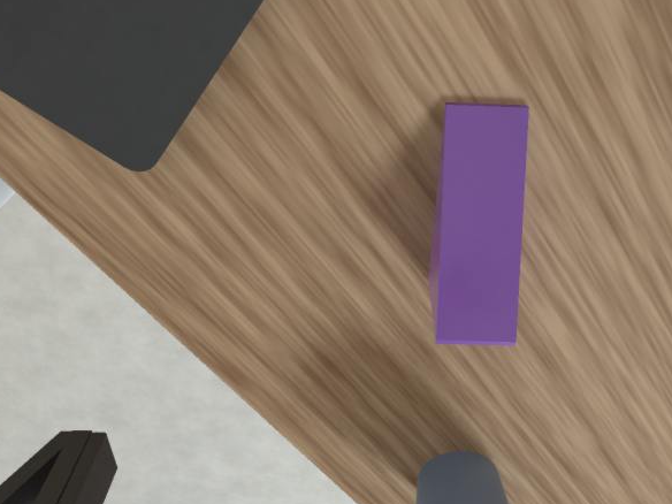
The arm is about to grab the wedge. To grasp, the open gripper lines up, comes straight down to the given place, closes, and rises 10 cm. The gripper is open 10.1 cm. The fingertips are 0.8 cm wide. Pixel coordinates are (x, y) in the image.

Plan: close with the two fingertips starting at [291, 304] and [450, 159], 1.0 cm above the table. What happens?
A finger hits the wedge on the way in.
